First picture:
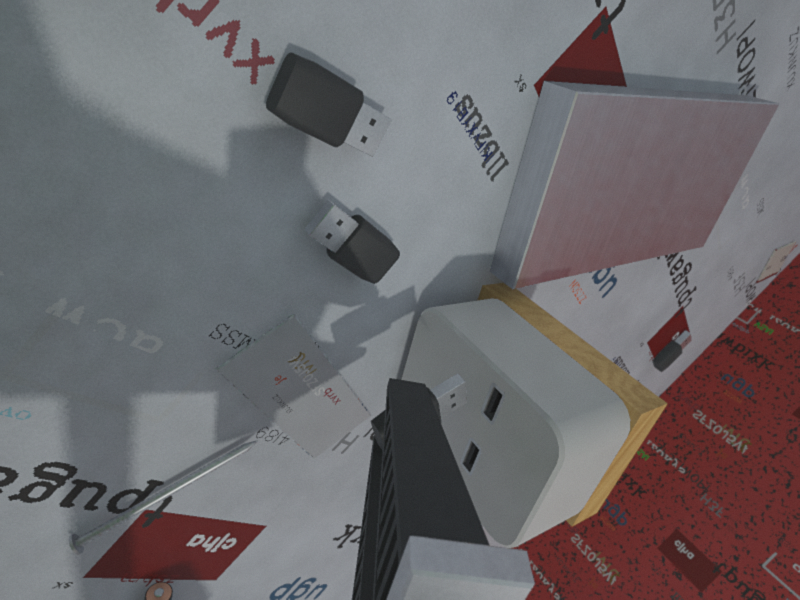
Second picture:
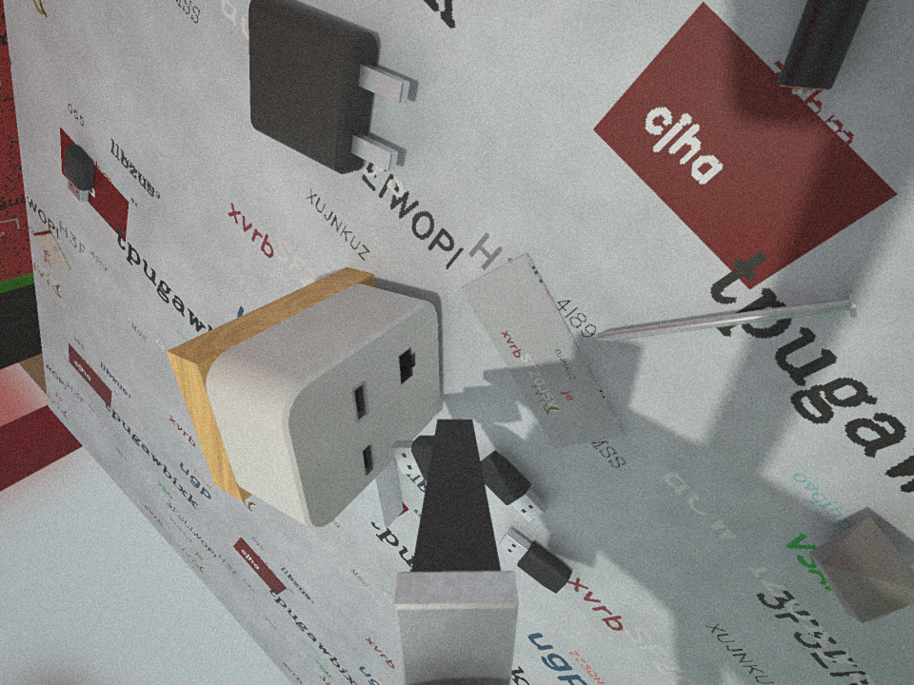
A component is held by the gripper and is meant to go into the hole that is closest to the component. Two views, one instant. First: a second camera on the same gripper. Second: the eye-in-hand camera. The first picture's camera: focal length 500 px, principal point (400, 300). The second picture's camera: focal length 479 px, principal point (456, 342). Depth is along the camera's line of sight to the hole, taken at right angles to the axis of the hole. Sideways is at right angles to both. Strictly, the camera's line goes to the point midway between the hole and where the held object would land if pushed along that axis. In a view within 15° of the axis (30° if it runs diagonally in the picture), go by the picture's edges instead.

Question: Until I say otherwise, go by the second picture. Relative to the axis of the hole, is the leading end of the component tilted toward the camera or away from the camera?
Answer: Away
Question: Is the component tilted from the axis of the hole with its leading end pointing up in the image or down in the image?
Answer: Down
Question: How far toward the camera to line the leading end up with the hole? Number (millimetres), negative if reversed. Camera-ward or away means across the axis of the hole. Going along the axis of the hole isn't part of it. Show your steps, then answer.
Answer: The second picture: leading end at (399, 457), hole at (368, 459)
The first picture: leading end at (462, 388), hole at (492, 403)
Let g be the gap along the axis, d the offset away from the second picture's camera, and s the offset downward in the second picture
s ≈ -5.4 mm
In the second picture it looks 9.8 mm out along the axis: 0.86 g + 0.52 d + 0.01 s = 9.8
In the first picture it looks -7.9 mm across the axis (down is positive): -0.97 d + 0.26 s = -7.9
Solving: g = 7.4 mm, d = 6.7 mm
Answer: +6.7
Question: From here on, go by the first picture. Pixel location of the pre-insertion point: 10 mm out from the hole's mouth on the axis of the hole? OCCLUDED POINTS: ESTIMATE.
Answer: (470, 410)
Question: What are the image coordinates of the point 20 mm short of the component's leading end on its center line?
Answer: (413, 417)
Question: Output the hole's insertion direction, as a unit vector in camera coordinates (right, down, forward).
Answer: [0.83, -0.11, 0.55]
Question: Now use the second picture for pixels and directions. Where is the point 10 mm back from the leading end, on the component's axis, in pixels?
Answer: (419, 457)
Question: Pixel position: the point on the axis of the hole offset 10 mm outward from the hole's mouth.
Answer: (390, 470)
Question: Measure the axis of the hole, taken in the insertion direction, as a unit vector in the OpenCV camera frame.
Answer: [-0.86, -0.25, 0.44]
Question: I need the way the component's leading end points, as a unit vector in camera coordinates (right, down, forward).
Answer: [-0.79, 0.11, 0.61]
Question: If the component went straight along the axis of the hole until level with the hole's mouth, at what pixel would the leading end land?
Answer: (383, 449)
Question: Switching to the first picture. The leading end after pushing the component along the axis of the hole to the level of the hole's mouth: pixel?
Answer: (479, 383)
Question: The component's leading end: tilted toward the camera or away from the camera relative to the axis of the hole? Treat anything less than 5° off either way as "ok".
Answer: Toward
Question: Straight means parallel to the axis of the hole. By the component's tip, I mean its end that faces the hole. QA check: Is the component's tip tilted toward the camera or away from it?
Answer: The tip is tilted 19° toward the camera.
